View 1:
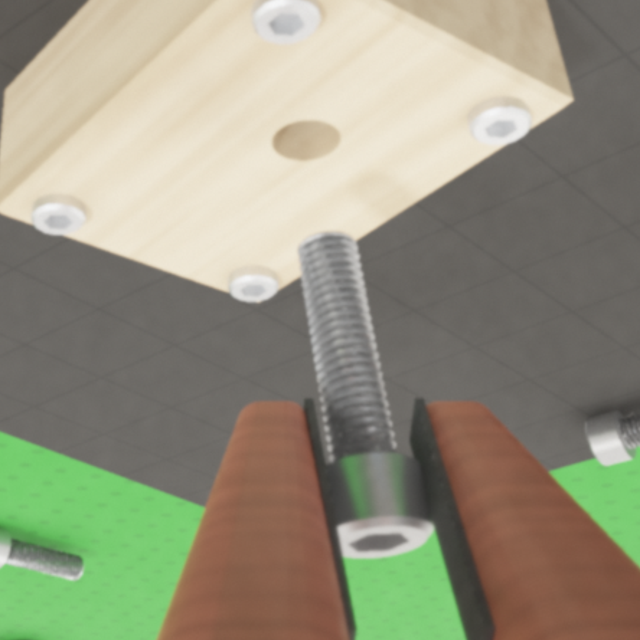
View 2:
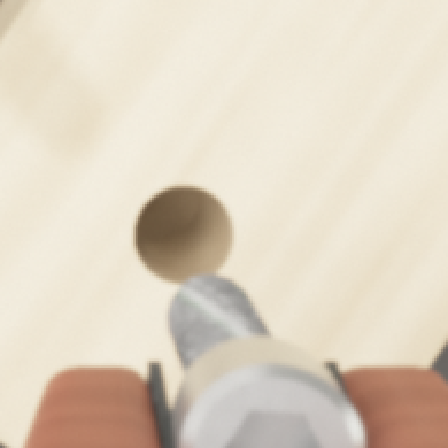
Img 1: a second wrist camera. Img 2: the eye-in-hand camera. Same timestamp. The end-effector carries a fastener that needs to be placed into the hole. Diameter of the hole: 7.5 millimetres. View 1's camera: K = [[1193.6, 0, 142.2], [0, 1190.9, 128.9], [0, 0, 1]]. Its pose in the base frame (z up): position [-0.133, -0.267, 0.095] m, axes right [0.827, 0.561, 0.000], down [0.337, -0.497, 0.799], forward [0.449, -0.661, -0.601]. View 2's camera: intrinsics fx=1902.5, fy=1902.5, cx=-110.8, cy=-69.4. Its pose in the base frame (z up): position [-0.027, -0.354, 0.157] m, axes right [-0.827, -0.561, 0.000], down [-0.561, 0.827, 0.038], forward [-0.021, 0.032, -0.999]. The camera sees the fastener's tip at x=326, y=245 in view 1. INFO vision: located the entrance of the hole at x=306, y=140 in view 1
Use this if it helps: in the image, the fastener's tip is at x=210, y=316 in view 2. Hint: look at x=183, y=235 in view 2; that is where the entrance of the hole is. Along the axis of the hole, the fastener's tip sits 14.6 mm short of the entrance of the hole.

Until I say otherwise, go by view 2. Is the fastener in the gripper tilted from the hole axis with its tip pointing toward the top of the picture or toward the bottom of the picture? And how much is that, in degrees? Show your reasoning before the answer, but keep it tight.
Tip at x=210, y=316
20 mm back along its center line: x=250, y=404
If it were straight, that would be at x=271, y=404
The difference has a component of 0.8 px toward the bottom of the picture
At about 17.95 px/mm, that's 0.8 / 17.95 = 0.0 mm
Its back end leans asin(0.0 / 20) = 0° that way
So: 0°
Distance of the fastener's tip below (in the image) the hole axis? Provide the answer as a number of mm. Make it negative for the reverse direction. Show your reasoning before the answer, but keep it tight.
Tip at x=210, y=316, hole at x=183, y=235
Gap along the axis ≈ 14.6 mm
Pushed straight in, it lands at x=176, y=268
Its miss has a component of 33.7 px toward the bottom of the picture
Scale that way ≈ 13.55 px/mm
Offset = 33.7 / 13.55 = 2.5 mm
So: 2.5
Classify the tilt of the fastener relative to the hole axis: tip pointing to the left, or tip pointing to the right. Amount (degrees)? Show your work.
Tip at x=210, y=316
20 mm back along its center line: x=250, y=404
If it were straight, that would be at x=271, y=404
The difference has a component of 21.2 px to the left
At about 18.14 px/mm, that's 21.2 / 18.14 = 1.2 mm
Its back end leans asin(1.2 / 20) = 3° that way, so its tip points to the right
So: right, 3°
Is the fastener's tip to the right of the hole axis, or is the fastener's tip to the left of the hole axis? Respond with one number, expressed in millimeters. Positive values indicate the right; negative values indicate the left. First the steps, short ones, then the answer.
Tip at x=210, y=316, hole at x=183, y=235
Gap along the axis ≈ 14.6 mm
Pushed straight in, it lands at x=176, y=268
Its miss has a component of 6.7 px to the left
Scale that way ≈ 13.64 px/mm
Offset = 6.7 / 13.64 = 0.5 mm
So: -0.5
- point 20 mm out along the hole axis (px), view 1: x=323, y=305
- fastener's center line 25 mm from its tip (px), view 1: x=370, y=493
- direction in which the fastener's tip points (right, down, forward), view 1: [-0.06, -0.80, 0.60]
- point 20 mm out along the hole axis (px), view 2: x=232, y=298
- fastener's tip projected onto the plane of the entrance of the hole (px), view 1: x=313, y=126
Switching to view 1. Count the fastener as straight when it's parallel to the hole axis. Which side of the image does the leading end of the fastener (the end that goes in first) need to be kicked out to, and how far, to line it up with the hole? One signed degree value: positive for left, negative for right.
-3°
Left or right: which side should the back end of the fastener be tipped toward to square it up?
Left
